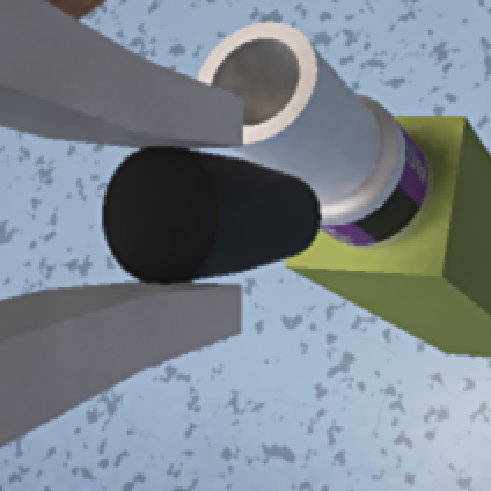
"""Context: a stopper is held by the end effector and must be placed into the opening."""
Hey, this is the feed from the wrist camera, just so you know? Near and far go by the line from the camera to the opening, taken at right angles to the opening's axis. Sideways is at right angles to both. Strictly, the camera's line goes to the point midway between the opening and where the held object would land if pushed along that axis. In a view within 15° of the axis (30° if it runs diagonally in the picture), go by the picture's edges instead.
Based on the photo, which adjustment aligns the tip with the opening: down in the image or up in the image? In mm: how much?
14 mm up
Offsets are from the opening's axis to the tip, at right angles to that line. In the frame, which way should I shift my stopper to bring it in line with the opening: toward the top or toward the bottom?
top
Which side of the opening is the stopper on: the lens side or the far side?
the lens side
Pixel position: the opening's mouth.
(254, 81)
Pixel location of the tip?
(284, 216)
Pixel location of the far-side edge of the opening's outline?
(224, 58)
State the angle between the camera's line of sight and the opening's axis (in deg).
41.8
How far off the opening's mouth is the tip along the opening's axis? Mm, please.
3 mm
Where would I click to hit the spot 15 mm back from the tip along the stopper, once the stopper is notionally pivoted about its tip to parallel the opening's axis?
(231, 181)
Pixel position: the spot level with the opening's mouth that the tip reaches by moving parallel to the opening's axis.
(294, 223)
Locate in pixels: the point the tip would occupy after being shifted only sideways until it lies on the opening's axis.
(244, 71)
